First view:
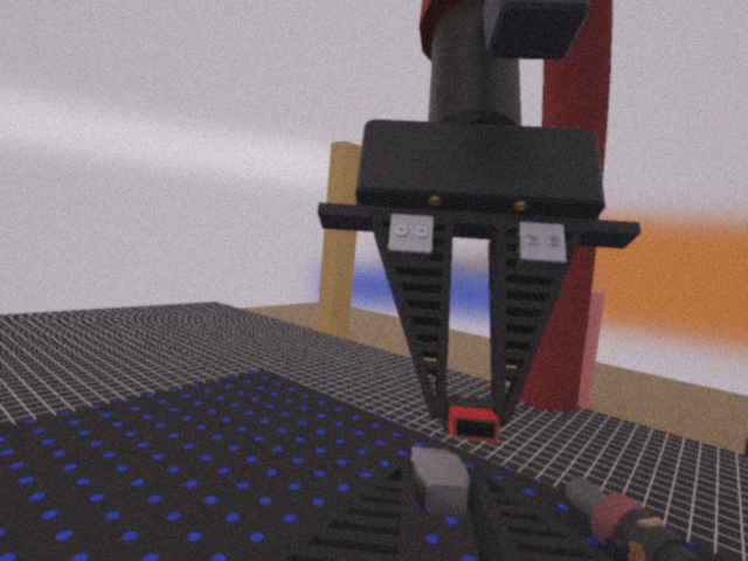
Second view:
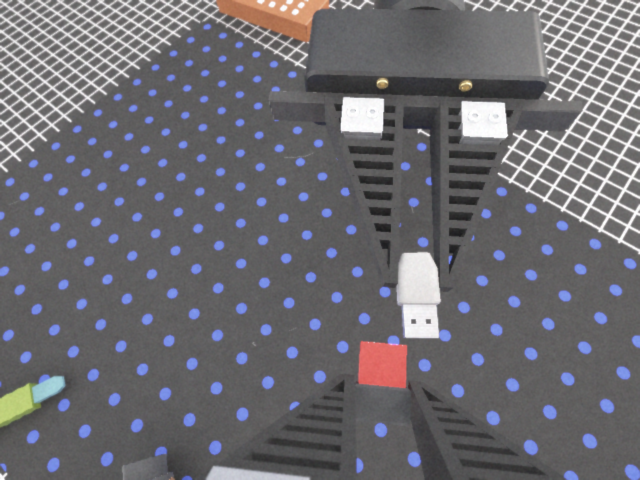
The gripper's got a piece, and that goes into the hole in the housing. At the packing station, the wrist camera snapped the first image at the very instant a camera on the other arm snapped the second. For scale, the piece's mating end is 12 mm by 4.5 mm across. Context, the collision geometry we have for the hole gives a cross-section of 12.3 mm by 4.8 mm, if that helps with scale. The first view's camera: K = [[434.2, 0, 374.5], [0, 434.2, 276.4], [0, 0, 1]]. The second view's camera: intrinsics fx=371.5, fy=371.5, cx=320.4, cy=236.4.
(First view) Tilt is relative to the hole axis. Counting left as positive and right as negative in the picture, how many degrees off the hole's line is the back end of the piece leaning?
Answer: -4°
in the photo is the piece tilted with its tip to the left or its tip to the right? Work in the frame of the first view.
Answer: left
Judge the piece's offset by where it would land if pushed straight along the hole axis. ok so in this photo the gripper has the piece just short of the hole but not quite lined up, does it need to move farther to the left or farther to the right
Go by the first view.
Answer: farther to the right
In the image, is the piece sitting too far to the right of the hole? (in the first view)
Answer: No
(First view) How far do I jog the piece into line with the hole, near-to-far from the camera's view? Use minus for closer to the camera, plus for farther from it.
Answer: -2.6 mm
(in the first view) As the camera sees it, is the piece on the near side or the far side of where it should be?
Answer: the far side
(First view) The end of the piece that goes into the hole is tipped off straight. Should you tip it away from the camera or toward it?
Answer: away
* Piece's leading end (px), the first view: (429,454)
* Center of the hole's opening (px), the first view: (475,429)
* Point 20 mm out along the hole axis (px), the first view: (486,450)
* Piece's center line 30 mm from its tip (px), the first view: (445,498)
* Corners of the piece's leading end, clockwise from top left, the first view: (411,446), (448,449), (447,463), (410,460)
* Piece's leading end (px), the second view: (420,338)
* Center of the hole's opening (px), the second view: (382,343)
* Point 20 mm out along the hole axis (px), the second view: (384,285)
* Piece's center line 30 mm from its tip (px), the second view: (415,257)
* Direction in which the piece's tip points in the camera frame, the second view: [0.00, 0.96, -0.29]
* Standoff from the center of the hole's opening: 3.4 mm
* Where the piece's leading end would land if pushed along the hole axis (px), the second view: (420,347)
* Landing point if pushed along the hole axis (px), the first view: (429,451)
